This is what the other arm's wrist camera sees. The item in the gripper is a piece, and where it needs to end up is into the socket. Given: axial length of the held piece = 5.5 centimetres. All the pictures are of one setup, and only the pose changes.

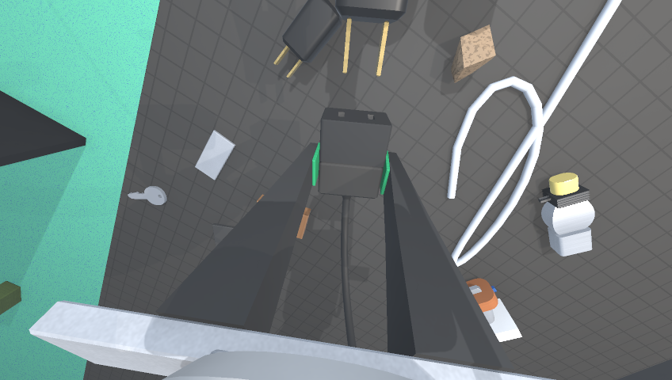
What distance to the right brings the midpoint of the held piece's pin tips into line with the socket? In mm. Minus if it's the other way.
0.0
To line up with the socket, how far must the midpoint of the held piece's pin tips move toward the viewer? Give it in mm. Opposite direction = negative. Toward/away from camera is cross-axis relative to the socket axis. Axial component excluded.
0.0
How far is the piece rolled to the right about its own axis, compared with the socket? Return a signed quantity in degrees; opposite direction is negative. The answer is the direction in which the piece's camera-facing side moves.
0
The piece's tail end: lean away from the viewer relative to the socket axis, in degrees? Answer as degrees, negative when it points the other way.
0
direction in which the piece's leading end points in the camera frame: [-0.07, 0.84, 0.54]

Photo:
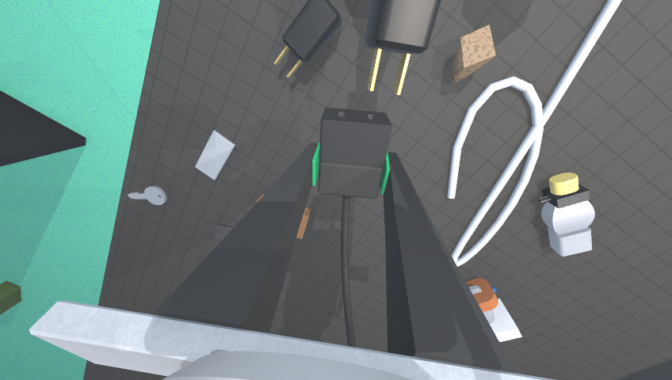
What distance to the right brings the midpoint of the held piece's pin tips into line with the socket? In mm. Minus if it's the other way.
-10.3
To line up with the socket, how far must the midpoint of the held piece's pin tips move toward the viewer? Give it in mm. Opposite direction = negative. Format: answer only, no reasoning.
+16.6
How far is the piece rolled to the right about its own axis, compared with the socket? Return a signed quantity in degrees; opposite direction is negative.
+8
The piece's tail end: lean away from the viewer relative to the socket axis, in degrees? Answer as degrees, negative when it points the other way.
+4
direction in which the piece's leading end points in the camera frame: [-0.14, 0.86, 0.48]

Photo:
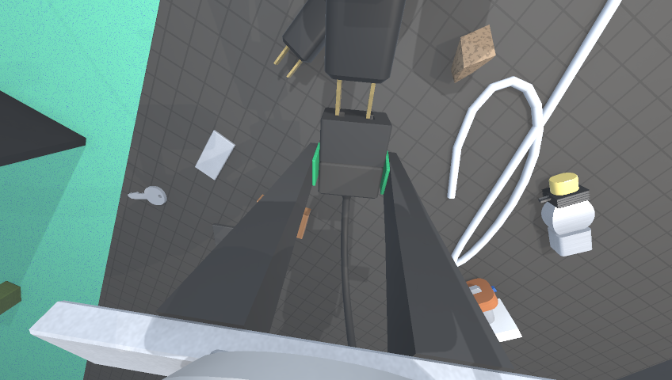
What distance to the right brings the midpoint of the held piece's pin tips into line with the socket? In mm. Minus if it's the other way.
+1.5
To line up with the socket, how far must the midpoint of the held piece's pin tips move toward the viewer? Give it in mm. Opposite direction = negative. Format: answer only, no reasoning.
-1.0
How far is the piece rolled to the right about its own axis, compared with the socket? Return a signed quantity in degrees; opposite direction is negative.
-2
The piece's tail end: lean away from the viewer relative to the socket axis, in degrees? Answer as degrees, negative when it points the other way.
-12
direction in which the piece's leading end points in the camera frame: [-0.05, 0.71, 0.70]

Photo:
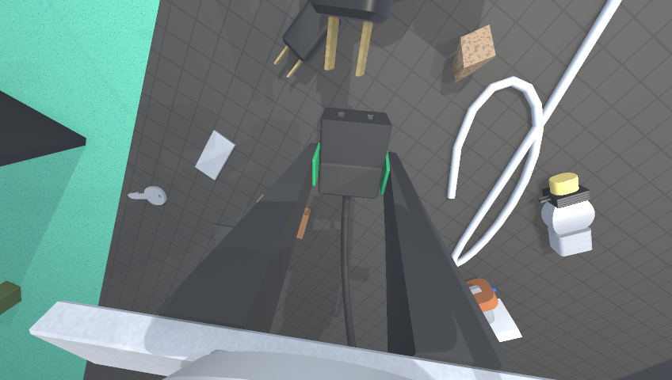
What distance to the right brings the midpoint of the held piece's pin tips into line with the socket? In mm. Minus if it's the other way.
+6.6
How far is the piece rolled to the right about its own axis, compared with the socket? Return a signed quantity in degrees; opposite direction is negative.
-19
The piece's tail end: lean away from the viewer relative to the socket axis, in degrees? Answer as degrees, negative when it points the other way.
-2
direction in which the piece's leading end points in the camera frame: [-0.12, 0.81, 0.57]

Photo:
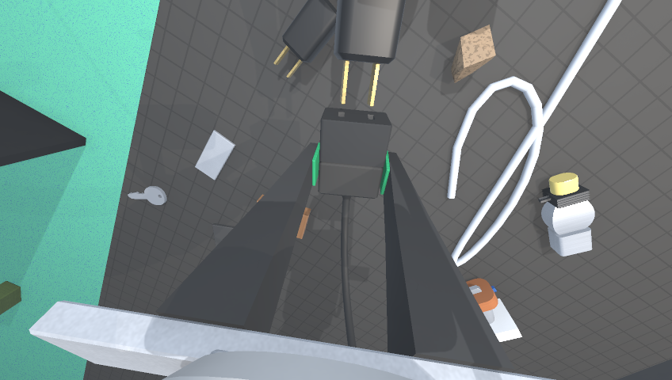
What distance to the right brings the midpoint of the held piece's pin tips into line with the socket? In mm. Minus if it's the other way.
+0.6
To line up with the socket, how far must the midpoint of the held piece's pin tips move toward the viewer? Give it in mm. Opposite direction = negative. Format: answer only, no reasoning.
+8.7
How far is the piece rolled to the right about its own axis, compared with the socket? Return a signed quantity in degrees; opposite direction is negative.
+8
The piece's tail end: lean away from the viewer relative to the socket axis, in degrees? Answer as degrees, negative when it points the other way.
+4
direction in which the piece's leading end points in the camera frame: [-0.09, 0.87, 0.48]

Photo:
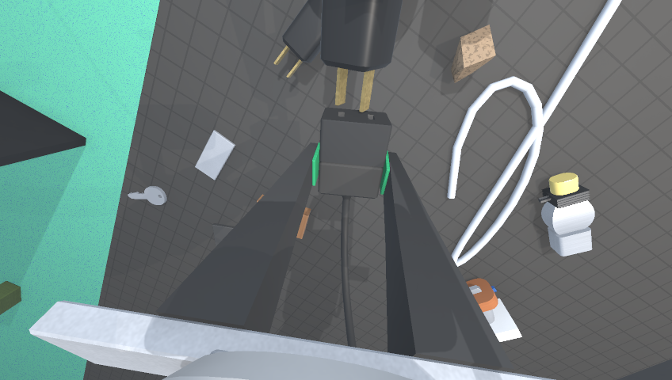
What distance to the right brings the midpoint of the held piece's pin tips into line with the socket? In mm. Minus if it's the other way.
+2.4
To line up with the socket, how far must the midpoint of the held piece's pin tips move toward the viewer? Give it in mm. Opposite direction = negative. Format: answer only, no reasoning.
+9.1
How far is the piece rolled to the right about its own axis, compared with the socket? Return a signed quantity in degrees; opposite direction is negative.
-30
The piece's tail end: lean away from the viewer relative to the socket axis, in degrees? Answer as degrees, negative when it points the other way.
-3
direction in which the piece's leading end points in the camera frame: [-0.07, 0.81, 0.59]
